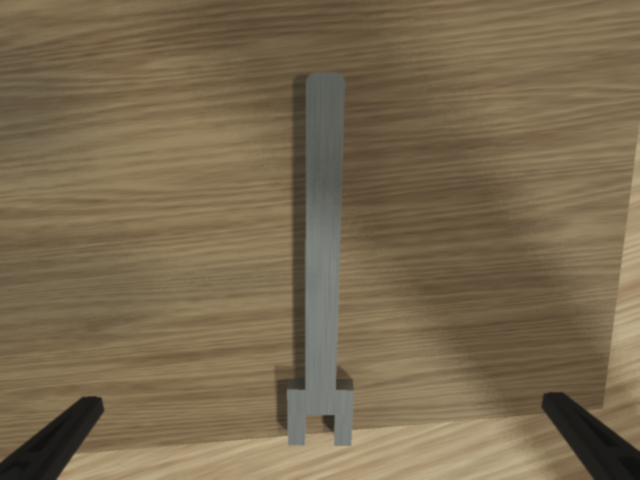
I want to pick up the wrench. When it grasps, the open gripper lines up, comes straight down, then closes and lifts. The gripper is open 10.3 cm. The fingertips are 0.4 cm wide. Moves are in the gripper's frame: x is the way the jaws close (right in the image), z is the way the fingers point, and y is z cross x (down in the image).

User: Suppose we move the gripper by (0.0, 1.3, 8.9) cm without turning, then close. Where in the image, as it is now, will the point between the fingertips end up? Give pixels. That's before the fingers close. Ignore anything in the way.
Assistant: (322, 290)

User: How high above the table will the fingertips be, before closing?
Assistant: 0.5 cm

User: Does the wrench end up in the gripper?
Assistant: Yes

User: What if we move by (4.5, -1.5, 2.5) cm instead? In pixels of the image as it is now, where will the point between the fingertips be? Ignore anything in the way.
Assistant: (480, 295)

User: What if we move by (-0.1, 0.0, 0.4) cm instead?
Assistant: (318, 390)
